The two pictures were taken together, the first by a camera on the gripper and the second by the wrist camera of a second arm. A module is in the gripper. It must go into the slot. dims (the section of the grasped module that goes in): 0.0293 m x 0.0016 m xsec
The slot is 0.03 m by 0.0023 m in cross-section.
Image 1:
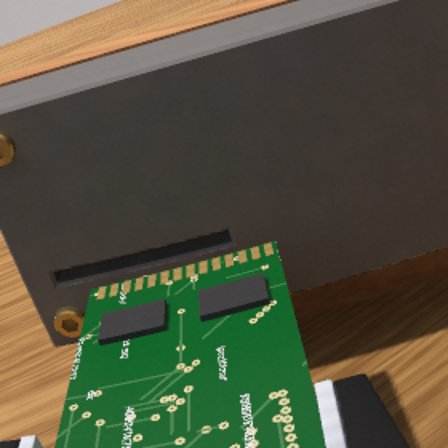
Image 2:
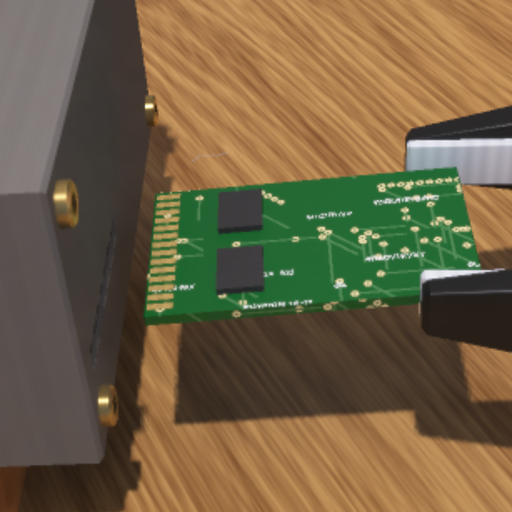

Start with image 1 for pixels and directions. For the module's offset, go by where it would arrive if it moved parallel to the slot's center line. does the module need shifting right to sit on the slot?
no
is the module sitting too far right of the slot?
yes
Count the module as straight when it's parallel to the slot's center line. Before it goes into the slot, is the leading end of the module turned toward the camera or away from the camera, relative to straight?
away
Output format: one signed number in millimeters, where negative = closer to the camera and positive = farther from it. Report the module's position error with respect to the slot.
-2
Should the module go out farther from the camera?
Yes
